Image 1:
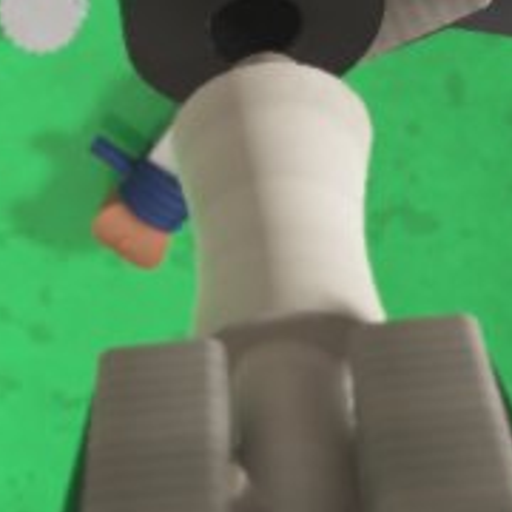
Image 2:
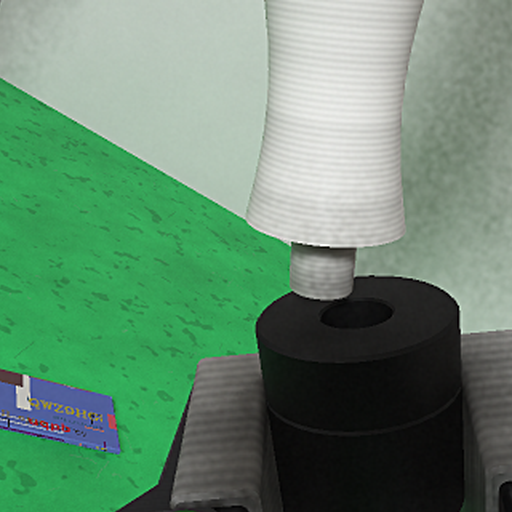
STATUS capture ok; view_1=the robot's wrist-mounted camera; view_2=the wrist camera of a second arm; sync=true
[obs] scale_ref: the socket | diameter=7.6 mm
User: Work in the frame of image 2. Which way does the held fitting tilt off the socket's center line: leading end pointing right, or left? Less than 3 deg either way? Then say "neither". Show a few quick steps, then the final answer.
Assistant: Leading end at (320, 288)
20 mm back along its center line: (336, 86)
If it were straight, that would be at (298, 87)
The difference has a component of 38.1 px right
At about 10.73 px/mm, that's 38.1 / 10.73 = 3.6 mm
Its rear end leans asin(3.6 / 20) = 10° that way, so its leading end points left
=> left
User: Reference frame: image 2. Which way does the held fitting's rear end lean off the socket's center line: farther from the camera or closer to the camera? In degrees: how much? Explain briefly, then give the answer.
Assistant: If it were straight, the held fitting would be seen about 68° from end-on
It's seen about 70° from end-on
Its rear end leans 70 - 68 = 2° farther from the camera, so its leading end points closer to the camera
=> 2 deg farther
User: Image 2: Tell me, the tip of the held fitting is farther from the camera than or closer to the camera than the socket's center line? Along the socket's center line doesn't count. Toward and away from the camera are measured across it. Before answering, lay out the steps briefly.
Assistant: Image 2: leading end at (320, 288), socket at (356, 312)
Image 1: leading end at (265, 83), socket at (255, 29)
Let g be the gap along the axis, d the offset away from image 2's camera, and s the offset to the right in image 2
s ≈ -3.5 mm
In image 2 it looks 2.8 mm out along the axis: 0.92 g + 0.4 d + 0.01 s = 2.8
In image 1 it looks -0.1 mm across the axis (right is positive): -0.97 d - 0.26 s = -0.1
Solving: g = 2.6 mm, d = 1.0 mm
=> farther
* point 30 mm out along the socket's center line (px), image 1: (316, 341)
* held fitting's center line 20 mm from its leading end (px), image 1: (281, 261)
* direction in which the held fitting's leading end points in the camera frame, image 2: [-0.09, 0.87, 0.48]
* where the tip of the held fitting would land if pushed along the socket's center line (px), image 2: (323, 312)
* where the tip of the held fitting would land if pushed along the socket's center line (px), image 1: (260, 58)
